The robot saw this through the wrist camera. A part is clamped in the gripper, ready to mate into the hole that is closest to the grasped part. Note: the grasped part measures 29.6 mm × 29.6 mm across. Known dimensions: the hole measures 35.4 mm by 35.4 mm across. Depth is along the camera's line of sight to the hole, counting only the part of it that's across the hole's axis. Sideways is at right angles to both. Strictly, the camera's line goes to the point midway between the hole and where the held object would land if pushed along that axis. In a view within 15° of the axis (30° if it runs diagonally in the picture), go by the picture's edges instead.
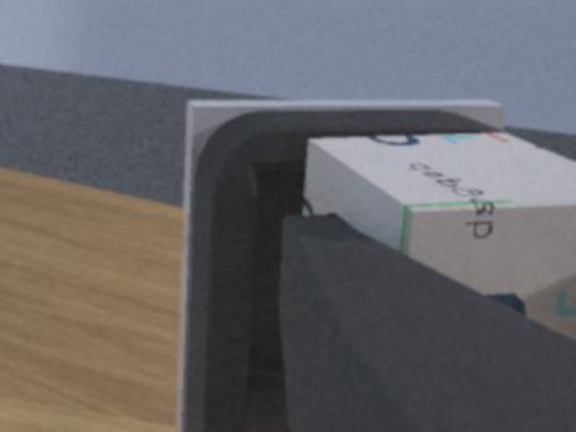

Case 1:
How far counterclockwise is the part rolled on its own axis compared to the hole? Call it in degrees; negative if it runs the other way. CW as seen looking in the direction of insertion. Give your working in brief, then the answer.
Across its leading end, its midline runs from (387, 321) to (406, 137)
Matched to the hole, that would run from (387, 322) to (407, 137)
So it's rolled about 0°
Answer: 0
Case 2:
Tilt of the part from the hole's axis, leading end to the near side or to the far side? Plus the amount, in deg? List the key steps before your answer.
Leading end at (396, 232)
10 mm back along its center line: (441, 266)
If it were straight, that would be at (437, 263)
The difference has a component of 5.3 px to the far side
At about 6.94 px/mm, that's 5.3 / 6.94 = 0.8 mm
Its tail end leans asin(0.8 / 10) = 5° that way, so its leading end points to the near side
Answer: near side, 5°
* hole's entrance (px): (372, 287)
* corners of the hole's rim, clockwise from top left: (262, 174), (497, 173), (476, 394), (251, 399)
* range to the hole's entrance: 12.0 cm
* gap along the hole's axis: 1.7 mm
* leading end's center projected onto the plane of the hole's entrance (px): (390, 227)
